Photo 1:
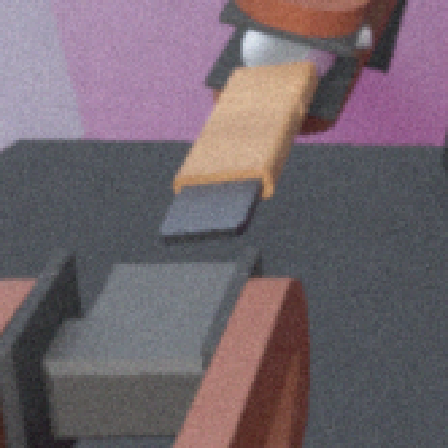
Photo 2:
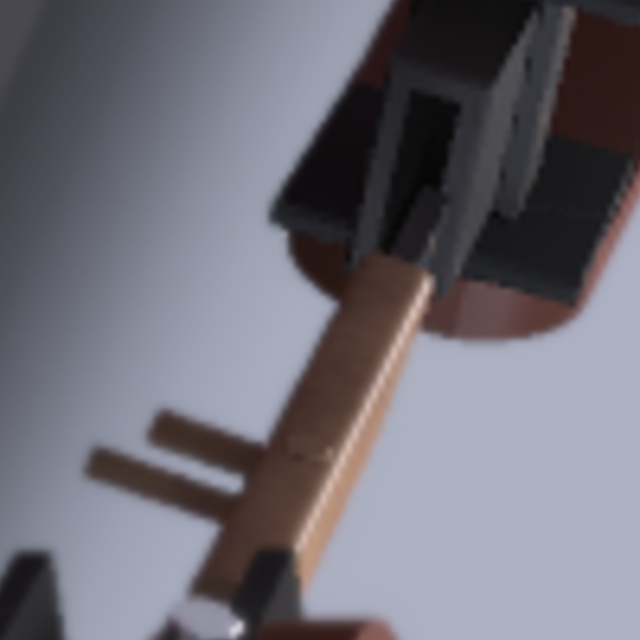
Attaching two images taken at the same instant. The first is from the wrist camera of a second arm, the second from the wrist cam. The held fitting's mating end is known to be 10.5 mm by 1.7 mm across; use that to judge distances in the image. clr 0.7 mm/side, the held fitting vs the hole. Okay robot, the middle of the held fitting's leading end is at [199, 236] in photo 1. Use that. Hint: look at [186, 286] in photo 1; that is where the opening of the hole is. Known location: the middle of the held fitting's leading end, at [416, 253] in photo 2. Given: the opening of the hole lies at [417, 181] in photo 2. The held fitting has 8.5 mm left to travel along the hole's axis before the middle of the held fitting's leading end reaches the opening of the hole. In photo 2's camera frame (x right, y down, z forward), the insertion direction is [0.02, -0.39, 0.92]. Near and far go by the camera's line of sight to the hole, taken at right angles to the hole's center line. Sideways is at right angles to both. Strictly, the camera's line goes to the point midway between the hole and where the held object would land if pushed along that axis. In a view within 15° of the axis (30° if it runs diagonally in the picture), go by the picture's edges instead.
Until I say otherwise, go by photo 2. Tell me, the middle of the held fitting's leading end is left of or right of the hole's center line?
Right
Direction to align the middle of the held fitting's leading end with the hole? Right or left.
Left
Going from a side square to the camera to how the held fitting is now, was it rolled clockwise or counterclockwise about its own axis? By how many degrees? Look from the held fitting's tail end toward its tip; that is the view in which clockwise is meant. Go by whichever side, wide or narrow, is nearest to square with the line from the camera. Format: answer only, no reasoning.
5 degrees counterclockwise
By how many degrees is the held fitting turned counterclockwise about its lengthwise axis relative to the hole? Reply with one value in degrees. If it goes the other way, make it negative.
-6
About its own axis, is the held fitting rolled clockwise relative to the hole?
Yes
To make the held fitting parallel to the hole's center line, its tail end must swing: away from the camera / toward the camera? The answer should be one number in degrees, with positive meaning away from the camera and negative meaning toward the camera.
1
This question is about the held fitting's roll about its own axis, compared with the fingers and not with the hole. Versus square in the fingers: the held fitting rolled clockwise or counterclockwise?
Clockwise
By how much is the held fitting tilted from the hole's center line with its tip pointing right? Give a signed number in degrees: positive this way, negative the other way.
0
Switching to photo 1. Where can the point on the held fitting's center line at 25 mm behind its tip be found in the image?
[243, 146]
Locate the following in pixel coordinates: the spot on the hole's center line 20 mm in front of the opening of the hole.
[221, 207]
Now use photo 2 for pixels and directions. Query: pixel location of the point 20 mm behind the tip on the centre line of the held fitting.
[338, 412]
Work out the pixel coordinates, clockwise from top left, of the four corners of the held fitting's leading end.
[428, 186], [451, 195], [405, 319], [382, 311]
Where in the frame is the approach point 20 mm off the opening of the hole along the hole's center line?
[335, 332]
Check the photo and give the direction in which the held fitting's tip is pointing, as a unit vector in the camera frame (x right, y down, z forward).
[0.00, -0.38, 0.92]
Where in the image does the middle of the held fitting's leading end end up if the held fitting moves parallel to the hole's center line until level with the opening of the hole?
[448, 191]
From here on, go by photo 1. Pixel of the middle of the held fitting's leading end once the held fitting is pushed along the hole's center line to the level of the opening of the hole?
[183, 271]
